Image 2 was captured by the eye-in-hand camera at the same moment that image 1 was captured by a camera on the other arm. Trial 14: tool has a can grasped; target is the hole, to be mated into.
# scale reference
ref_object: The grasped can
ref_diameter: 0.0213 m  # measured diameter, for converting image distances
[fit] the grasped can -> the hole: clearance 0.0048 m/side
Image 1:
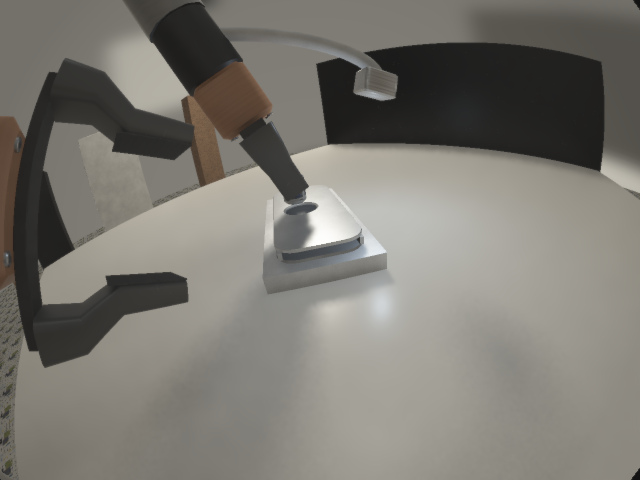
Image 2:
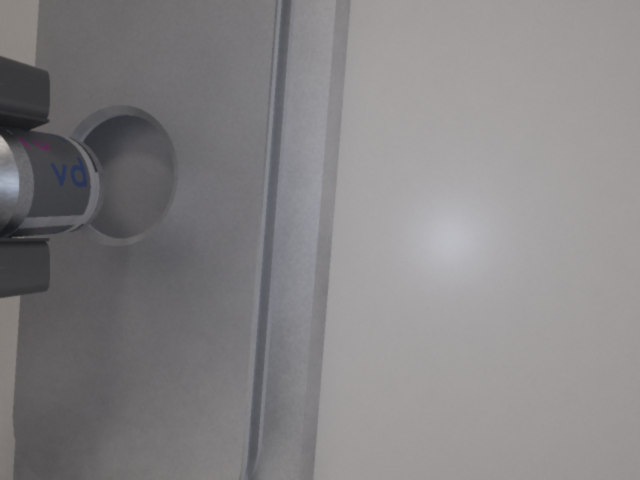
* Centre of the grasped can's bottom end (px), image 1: (295, 201)
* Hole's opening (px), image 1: (300, 208)
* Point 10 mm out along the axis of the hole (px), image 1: (299, 198)
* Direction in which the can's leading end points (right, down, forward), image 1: [0.10, 0.85, 0.52]
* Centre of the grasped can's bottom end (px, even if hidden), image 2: (71, 185)
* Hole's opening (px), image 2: (116, 175)
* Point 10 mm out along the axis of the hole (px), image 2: (85, 169)
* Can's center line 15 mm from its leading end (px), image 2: (12, 182)
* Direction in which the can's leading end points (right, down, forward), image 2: [0.26, -0.09, 0.96]
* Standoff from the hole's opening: 9.3 mm
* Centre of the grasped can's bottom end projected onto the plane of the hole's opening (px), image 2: (101, 189)
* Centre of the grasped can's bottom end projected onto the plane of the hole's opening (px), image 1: (297, 210)
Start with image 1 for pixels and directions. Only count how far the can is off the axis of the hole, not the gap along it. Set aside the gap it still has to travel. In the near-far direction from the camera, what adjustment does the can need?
Move it farther from the camera.
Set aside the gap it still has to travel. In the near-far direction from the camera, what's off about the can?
It's too near the camera.
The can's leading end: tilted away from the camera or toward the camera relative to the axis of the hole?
Away
